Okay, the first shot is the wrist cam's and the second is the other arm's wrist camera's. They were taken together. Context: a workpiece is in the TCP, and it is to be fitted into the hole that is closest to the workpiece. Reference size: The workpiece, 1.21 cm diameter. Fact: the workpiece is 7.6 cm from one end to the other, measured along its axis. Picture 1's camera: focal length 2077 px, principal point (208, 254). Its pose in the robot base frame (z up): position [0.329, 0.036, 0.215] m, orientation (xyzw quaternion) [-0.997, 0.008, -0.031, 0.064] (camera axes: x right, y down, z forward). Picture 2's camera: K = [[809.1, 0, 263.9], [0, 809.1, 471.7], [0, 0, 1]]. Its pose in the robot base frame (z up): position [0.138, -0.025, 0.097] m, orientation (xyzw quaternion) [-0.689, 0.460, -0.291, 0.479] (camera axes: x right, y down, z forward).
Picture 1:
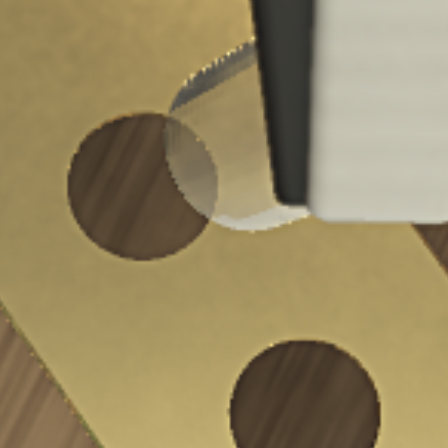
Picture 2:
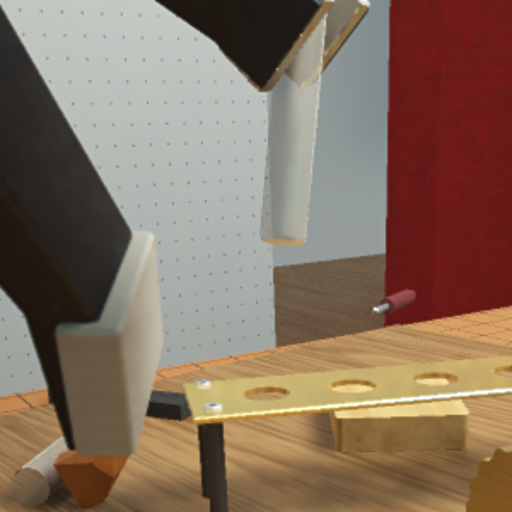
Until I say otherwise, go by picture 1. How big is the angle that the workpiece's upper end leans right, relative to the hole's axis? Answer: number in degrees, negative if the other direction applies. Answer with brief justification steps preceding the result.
Tip at (243, 145)
10 mm back along its center line: (296, 121)
If it were straight, that would be at (255, 118)
The difference has a component of 41.5 px right
At about 15.42 px/mm, that's 41.5 / 15.42 = 2.7 mm
Its upper end leans asin(2.7 / 10) = 16° that way, so its tip points left
So: 16
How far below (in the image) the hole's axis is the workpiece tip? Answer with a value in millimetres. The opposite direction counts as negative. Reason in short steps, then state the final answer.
Tip at (243, 145), hole at (142, 185)
Gap along the axis ≈ 39.9 mm
Pushed straight in, it lands at (208, 227)
Its miss has a component of 41.1 px down in the image
Scale that way ≈ 11.2 px/mm
Offset = 41.1 / 11.2 = 3.7 mm
So: 3.7
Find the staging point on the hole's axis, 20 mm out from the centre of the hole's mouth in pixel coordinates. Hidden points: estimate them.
(150, 144)
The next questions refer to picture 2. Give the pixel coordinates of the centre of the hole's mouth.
(266, 393)
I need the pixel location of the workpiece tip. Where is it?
(282, 242)
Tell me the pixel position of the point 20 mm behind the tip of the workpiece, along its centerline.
(289, 163)
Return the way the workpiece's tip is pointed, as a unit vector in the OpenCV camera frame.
[-0.09, 0.99, 0.14]
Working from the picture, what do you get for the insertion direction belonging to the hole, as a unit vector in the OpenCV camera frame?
[0.04, 0.93, 0.37]
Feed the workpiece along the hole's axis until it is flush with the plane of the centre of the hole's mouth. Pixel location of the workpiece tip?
(286, 389)
